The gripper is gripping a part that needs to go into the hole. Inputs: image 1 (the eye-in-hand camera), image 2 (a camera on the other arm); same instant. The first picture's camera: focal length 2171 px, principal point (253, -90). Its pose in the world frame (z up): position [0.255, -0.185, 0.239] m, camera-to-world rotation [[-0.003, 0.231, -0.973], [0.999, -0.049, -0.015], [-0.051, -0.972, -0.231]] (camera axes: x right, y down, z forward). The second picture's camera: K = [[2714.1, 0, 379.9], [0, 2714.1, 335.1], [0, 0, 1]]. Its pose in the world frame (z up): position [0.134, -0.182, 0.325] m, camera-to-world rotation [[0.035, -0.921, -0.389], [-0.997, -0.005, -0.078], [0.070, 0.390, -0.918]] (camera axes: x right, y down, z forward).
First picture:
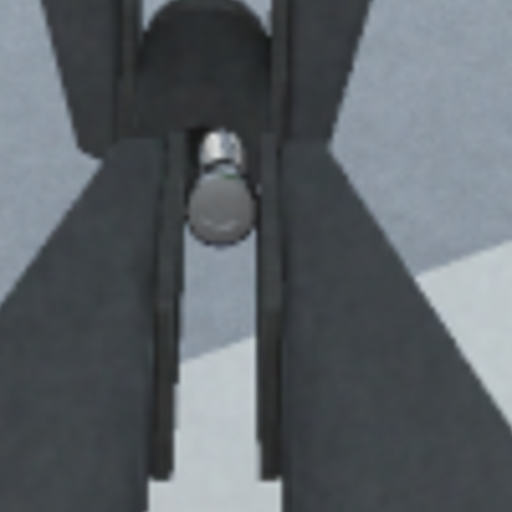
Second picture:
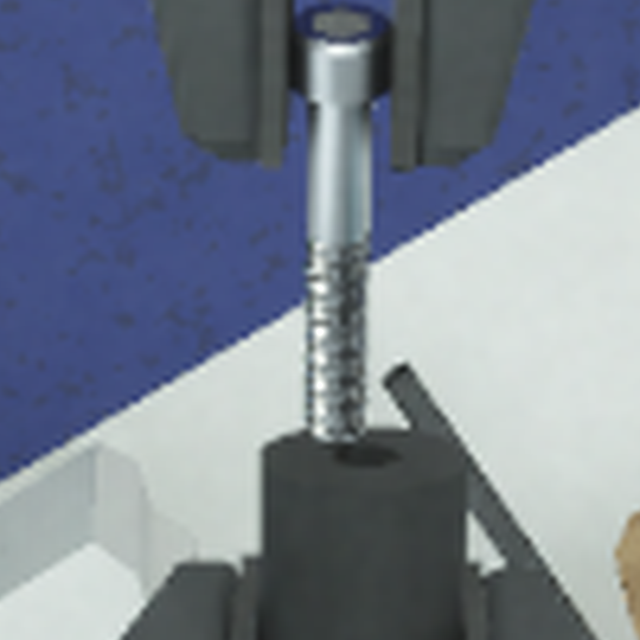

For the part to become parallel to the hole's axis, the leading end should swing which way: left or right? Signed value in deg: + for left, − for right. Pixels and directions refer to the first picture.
0
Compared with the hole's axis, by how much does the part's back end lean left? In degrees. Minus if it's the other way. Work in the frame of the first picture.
0
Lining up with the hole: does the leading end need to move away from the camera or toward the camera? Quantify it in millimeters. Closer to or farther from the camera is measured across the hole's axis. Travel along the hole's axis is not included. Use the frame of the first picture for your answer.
away, 0.8 mm
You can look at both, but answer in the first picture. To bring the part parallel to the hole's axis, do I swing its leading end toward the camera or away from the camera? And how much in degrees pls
toward, 17°
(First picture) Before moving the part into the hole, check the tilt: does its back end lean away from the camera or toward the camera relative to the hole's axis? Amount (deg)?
toward, 17°
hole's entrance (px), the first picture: (201, 147)
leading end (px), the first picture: (221, 151)
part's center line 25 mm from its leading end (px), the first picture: (221, 202)
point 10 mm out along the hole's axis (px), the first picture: (199, 198)
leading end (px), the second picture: (335, 428)
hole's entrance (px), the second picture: (364, 455)
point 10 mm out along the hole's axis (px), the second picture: (368, 304)
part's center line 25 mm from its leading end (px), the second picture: (340, 75)
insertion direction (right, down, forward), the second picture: [-0.03, 0.96, 0.27]
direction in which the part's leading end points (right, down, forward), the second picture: [-0.02, 0.84, 0.54]
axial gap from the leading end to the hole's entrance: 2.0 mm
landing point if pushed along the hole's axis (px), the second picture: (334, 458)
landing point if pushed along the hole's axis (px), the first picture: (221, 141)
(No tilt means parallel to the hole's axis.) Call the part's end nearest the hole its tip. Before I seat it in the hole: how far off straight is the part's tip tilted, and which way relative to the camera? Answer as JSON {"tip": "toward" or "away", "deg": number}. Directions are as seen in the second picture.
{"tip": "away", "deg": 17}
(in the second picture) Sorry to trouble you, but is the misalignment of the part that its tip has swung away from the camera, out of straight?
Yes
